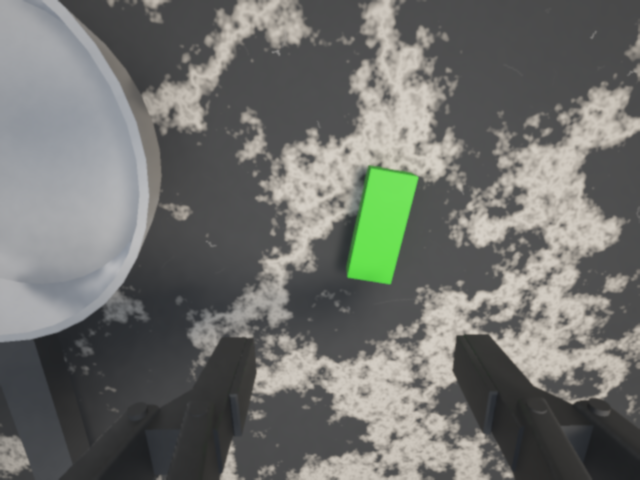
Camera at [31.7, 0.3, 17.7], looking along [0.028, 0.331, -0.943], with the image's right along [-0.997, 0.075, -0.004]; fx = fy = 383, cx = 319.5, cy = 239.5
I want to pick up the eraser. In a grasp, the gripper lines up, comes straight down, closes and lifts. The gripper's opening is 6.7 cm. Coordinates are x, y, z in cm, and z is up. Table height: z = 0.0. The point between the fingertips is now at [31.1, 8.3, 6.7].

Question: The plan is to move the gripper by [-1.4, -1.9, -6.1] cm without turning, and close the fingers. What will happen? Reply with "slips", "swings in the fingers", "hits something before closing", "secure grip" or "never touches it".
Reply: secure grip

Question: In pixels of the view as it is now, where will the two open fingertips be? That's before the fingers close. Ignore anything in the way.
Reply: [301, 240] and [443, 238]

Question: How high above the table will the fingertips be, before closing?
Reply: 0.6 cm
